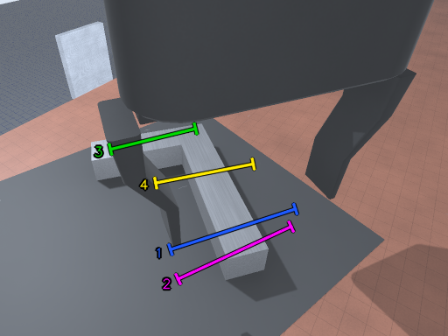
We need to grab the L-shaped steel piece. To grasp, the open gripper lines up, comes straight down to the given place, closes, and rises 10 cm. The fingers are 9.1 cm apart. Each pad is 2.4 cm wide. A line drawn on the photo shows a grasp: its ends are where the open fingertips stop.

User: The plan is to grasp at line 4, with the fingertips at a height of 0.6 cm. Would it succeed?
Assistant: Yes
